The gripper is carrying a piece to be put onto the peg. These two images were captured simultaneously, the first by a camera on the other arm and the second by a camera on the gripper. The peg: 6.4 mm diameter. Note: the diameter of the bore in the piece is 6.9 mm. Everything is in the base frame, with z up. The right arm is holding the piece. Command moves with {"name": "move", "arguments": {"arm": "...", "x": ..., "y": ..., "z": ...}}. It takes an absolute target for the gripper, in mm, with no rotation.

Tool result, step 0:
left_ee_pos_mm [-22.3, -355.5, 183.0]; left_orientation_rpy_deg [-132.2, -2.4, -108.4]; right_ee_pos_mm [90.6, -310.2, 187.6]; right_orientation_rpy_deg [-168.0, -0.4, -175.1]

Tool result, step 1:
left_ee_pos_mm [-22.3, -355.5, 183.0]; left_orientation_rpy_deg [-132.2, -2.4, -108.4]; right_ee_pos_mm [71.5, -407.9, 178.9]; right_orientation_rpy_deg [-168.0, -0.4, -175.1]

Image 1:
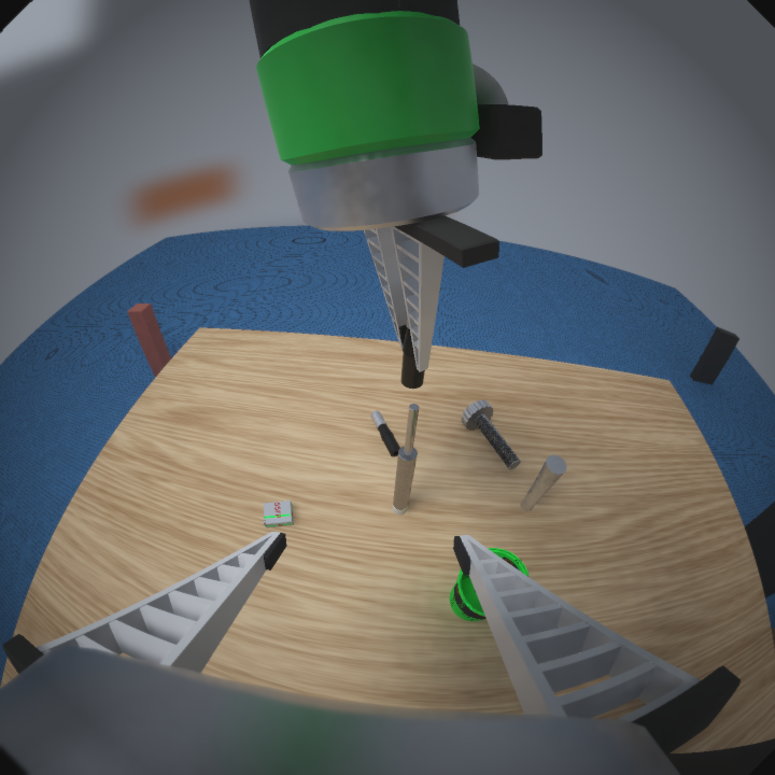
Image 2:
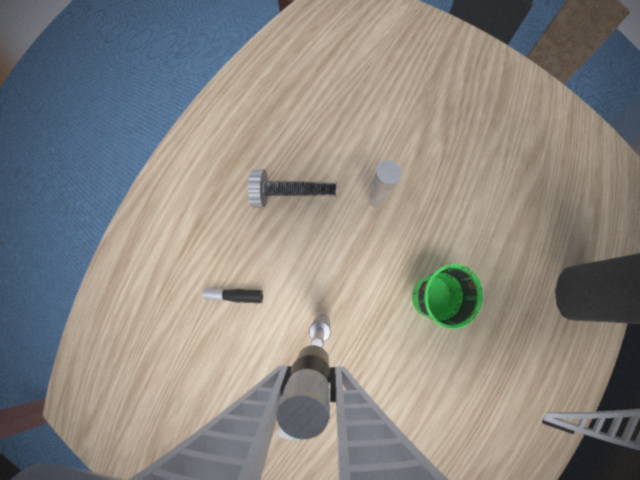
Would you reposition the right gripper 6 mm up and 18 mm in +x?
{"name": "move", "arguments": {"arm": "right", "x": 89.5, "y": -407.9, "z": 184.9}}
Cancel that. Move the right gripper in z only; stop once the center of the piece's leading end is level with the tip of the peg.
{"name": "move", "arguments": {"arm": "right", "x": 71.5, "y": -407.9, "z": 157.3}}
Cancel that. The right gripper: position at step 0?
[90.6, -310.2, 187.6]
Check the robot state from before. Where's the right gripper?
[71.5, -407.9, 178.9]
